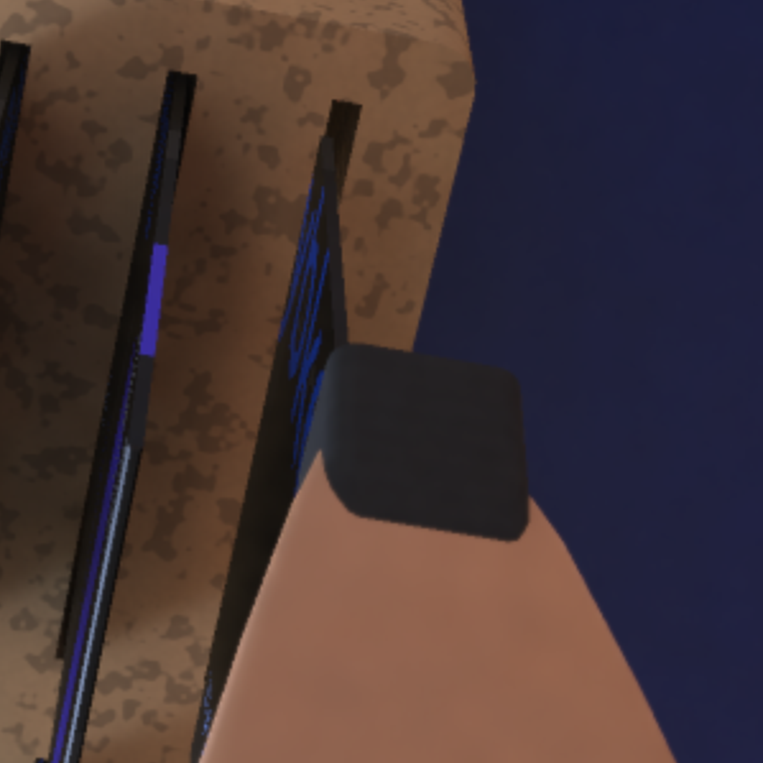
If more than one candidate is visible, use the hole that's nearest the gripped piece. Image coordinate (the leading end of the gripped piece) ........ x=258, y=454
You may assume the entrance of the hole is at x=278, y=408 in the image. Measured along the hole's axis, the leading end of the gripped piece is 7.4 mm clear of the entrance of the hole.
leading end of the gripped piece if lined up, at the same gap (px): x=277, y=457

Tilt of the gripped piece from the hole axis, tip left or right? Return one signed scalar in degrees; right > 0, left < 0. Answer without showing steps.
-1

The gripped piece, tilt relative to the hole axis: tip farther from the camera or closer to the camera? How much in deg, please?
5 degrees farther

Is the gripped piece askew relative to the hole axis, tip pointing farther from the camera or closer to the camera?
farther
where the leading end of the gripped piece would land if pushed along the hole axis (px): x=260, y=404
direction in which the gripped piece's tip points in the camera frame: [-0.05, -0.29, 0.96]

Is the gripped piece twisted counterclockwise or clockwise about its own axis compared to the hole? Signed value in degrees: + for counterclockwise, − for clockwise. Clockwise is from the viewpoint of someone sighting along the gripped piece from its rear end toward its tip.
0
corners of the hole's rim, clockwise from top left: x=332, y=99, x=362, y=105, x=230, y=685, x=203, y=681
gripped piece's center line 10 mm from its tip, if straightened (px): x=256, y=527
